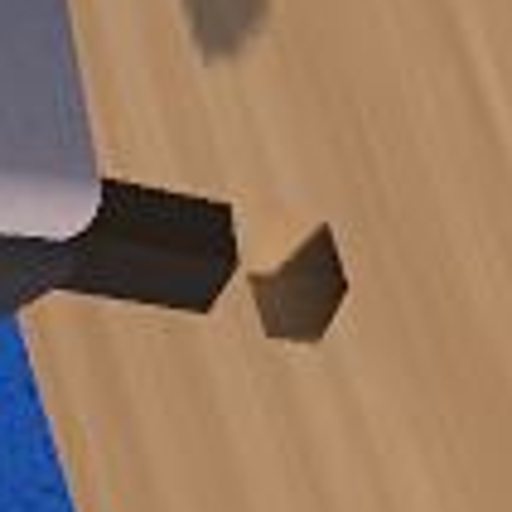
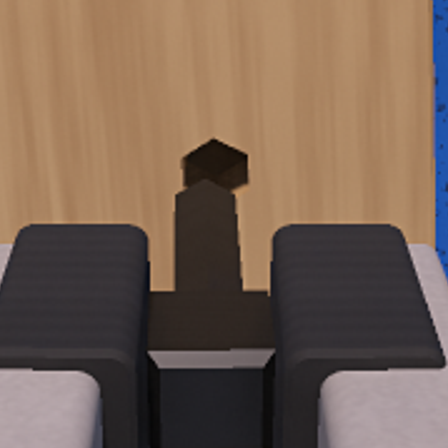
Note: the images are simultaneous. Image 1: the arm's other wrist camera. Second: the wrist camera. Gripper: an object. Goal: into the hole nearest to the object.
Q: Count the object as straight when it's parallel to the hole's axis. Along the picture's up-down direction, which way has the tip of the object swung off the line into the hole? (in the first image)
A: Downward
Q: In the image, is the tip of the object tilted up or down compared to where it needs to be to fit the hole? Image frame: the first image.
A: down
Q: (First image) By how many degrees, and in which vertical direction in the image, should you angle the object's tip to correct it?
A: 7° up
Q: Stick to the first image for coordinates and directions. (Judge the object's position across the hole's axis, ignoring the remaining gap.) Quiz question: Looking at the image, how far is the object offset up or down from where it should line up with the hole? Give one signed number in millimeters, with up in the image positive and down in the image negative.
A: +1.4 mm
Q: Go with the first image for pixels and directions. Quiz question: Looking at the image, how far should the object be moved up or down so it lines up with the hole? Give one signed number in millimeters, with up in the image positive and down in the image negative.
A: -1.4 mm
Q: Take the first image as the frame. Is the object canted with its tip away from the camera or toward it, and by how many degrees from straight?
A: Tip toward the camera, 4°
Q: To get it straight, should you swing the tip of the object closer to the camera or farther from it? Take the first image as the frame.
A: farther
